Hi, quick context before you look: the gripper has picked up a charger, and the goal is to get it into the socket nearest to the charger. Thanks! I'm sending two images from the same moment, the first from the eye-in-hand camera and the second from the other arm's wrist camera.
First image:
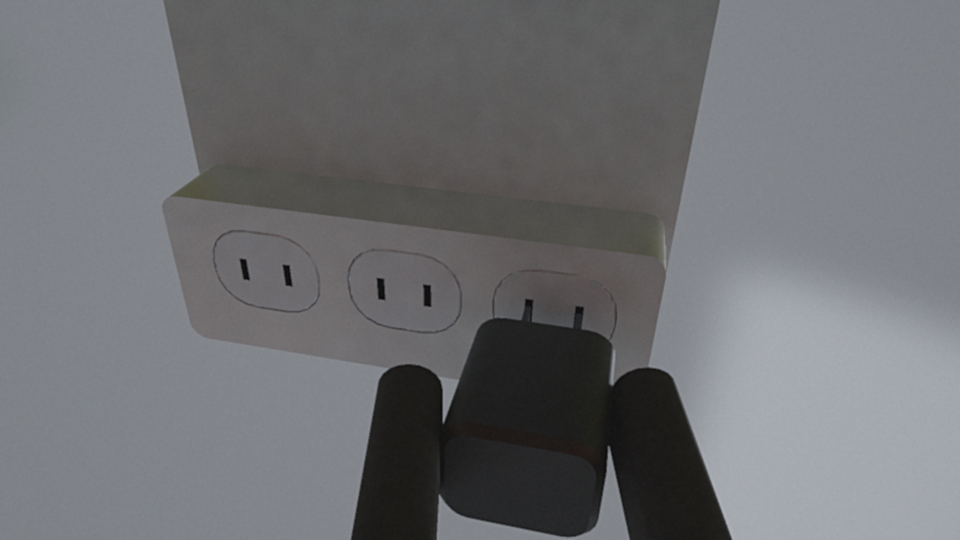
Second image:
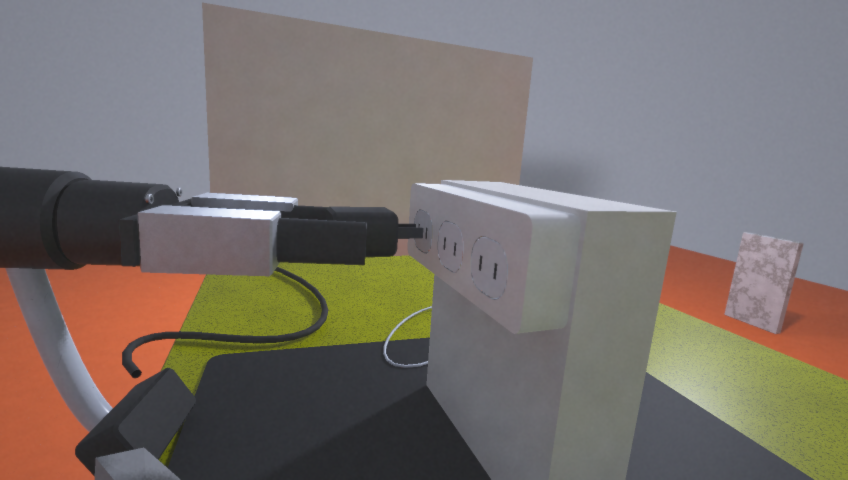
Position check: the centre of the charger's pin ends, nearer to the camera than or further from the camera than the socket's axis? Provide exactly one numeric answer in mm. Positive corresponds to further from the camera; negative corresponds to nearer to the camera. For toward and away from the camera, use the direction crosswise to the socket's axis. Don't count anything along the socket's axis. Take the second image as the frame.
0.0
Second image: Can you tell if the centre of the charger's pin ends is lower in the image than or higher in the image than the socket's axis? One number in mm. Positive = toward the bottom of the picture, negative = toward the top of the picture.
-0.3
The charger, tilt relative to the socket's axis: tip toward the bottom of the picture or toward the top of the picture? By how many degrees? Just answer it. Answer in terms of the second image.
0 deg
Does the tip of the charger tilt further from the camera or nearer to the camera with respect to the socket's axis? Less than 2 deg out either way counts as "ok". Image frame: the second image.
ok
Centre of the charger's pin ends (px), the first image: [552, 319]
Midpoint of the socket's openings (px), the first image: [553, 313]
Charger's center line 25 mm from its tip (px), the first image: [538, 385]
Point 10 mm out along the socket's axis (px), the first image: [548, 337]
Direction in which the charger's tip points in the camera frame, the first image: [0.22, -0.51, 0.83]
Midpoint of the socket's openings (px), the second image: [422, 231]
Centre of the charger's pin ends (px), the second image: [419, 230]
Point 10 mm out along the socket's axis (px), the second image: [406, 231]
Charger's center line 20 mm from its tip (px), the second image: [387, 231]
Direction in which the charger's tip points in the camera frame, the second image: [0.93, -0.02, 0.37]
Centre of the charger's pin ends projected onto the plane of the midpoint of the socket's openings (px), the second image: [422, 230]
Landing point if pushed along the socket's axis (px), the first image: [553, 314]
